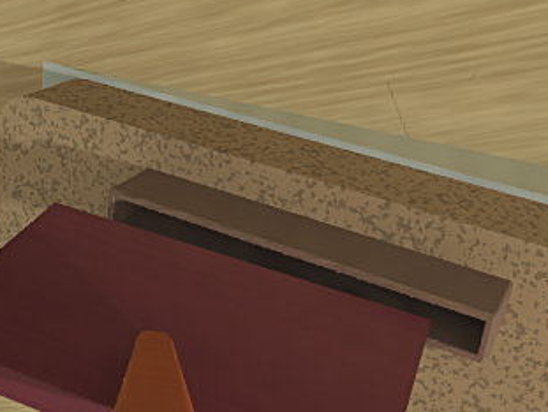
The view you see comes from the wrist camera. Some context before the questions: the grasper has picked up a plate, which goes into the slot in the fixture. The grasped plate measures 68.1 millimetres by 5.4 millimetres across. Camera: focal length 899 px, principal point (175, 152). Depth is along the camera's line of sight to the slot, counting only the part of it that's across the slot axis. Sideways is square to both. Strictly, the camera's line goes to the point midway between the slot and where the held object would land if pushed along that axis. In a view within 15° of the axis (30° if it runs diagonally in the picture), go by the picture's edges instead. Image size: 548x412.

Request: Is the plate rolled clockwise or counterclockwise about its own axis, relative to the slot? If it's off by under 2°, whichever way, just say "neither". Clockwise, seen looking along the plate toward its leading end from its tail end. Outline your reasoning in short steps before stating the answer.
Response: Across its leading end, its midline runs from (54, 214) to (427, 333)
Matched to the slot, that would run from (54, 221) to (429, 325)
So it's rolled about 3° clockwise
Final answer: clockwise

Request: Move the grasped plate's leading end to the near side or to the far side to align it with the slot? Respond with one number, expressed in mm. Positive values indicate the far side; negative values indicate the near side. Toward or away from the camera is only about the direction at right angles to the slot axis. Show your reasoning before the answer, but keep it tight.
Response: Leading end at (228, 269), slot at (279, 269)
Gap along the axis ≈ 4.8 mm
Pushed straight in, it lands at (241, 259)
Its miss has a component of 22.0 px to the far side
Scale that way ≈ 4.76 px/mm
Offset = 22.0 / 4.76 = 4.6 mm
Final answer: -4.6

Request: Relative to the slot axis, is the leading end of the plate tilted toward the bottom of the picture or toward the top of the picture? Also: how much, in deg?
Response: up, 9°

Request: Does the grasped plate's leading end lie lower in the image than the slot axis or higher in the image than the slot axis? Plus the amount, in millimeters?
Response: higher, 5.6 mm

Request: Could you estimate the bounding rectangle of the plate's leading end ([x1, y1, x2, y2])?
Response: [54, 201, 431, 346]

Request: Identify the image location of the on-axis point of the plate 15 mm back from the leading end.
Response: (196, 316)

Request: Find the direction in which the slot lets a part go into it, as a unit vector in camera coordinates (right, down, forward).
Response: [0.50, -0.27, 0.83]

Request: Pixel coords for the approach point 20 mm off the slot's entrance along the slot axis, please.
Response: (226, 318)
